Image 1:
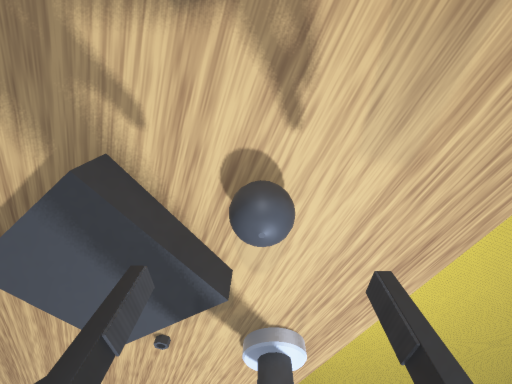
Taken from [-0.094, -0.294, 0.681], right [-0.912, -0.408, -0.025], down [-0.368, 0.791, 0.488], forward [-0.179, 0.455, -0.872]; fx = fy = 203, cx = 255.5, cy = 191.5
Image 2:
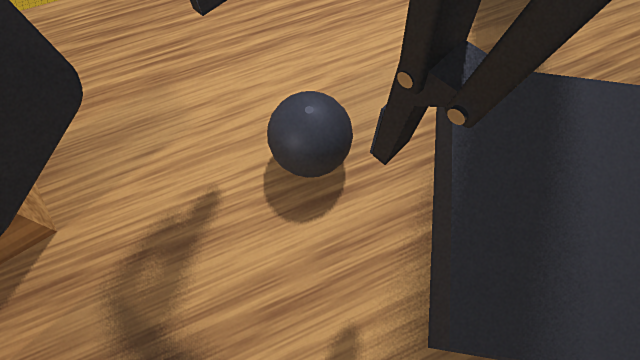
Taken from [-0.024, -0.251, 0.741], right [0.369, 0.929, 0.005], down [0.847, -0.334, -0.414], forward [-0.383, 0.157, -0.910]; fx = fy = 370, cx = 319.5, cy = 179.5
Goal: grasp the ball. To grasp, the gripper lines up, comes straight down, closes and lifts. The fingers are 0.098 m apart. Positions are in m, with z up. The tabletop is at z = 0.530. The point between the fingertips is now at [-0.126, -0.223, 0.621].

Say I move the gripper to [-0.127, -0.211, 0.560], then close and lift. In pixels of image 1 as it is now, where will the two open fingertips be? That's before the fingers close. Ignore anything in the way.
[188, 216] and [320, 218]

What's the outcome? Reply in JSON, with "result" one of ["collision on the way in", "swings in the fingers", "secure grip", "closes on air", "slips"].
{"result": "secure grip"}
